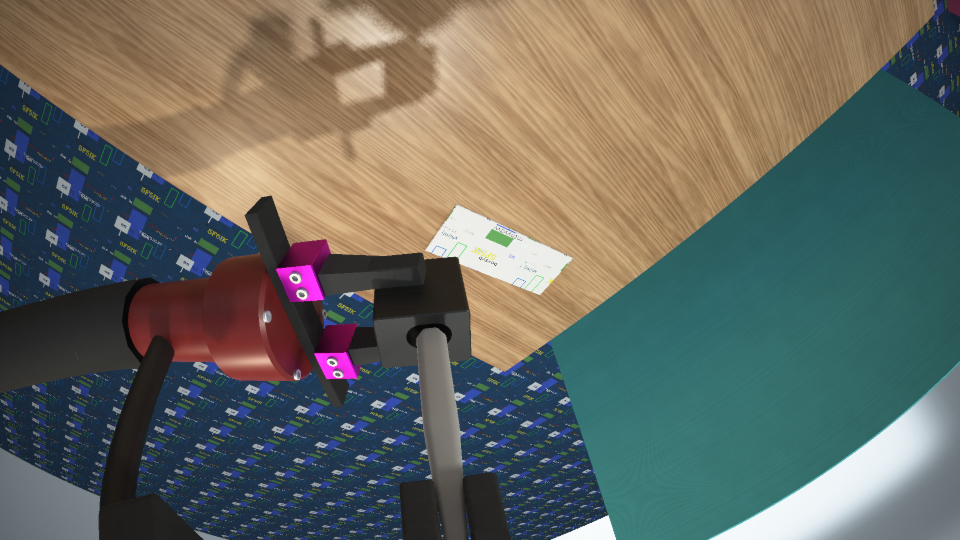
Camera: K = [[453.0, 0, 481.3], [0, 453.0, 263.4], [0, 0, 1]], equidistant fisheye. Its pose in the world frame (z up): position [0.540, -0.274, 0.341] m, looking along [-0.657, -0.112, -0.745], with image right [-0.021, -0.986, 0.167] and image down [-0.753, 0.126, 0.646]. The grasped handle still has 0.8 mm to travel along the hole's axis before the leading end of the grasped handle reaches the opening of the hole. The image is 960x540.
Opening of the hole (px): (429, 336)
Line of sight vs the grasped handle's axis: 42°
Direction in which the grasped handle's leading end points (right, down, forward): [-0.16, -0.55, 0.82]
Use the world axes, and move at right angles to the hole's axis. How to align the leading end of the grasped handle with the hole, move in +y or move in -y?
+y
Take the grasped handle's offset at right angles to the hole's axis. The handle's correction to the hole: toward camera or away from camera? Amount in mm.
Away from camera, 3.0 mm.
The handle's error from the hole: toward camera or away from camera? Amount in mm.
Toward camera, 3.0 mm.
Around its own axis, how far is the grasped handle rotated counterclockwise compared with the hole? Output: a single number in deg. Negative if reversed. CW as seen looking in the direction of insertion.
0
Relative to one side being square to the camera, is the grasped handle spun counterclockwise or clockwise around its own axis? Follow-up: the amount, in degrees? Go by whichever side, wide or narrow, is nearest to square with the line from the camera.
0°
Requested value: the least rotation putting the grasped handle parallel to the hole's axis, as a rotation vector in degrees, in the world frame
[0, 0, 0]
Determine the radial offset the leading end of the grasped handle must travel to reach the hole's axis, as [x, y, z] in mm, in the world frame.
[-2.9, 0.9, 0.4]
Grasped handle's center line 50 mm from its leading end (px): (443, 440)
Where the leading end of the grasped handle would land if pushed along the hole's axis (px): (430, 330)
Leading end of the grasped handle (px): (430, 331)
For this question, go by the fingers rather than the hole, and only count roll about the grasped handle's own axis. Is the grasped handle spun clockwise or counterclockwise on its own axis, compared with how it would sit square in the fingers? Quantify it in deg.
0°
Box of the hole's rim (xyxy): [406, 323, 451, 348]
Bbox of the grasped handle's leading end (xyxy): [421, 327, 439, 335]
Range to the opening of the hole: 17.5 cm
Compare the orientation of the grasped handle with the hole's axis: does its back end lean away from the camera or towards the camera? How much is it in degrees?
0°
